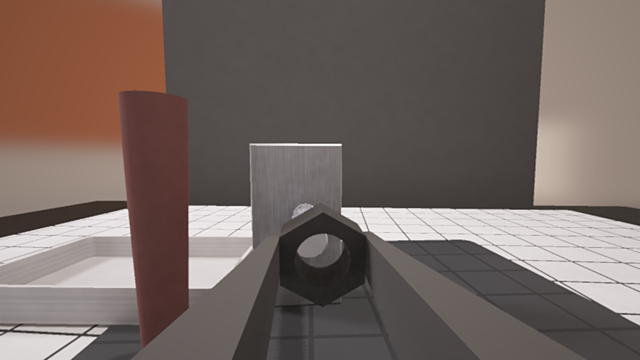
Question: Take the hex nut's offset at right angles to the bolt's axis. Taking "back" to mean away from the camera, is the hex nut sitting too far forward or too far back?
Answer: too far forward
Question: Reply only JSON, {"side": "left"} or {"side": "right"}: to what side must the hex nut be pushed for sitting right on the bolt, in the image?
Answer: {"side": "left"}
